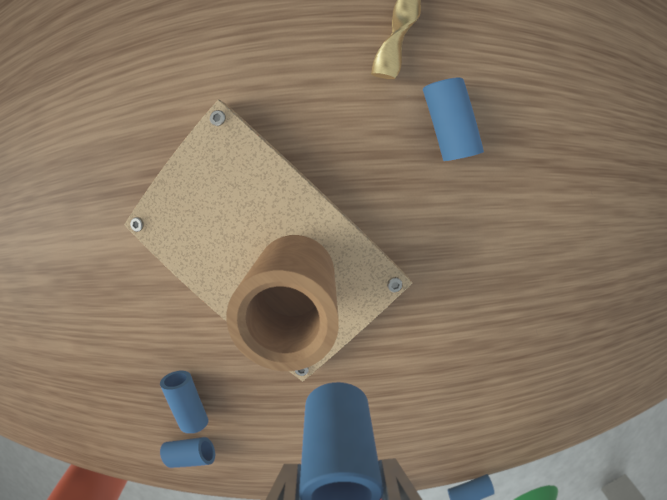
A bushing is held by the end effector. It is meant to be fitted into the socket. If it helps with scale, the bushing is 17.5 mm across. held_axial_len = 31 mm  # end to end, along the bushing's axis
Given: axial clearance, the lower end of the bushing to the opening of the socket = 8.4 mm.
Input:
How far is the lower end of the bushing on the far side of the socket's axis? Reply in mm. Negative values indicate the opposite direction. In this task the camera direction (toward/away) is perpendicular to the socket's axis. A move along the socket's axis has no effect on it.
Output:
20
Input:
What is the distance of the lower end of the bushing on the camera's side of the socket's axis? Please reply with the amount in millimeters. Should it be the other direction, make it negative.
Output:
-20
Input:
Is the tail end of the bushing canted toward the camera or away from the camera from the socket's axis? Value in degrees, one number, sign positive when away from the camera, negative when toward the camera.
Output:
0.0
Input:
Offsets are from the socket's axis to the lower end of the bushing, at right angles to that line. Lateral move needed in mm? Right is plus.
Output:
-17 mm
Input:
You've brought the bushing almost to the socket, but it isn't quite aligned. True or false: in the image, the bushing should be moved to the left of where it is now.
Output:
True
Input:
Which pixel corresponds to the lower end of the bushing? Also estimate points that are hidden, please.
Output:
[336, 406]
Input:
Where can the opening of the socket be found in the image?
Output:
[281, 324]
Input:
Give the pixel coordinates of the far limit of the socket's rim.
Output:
[280, 356]
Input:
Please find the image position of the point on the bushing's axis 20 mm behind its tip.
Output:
[339, 460]
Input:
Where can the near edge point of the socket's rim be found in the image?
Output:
[282, 289]
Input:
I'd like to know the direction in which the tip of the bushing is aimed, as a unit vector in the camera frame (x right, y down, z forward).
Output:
[-0.02, -0.25, 0.97]
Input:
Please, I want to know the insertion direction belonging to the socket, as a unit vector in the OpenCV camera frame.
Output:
[-0.02, -0.25, 0.97]
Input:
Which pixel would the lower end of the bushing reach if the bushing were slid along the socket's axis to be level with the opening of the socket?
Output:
[335, 388]
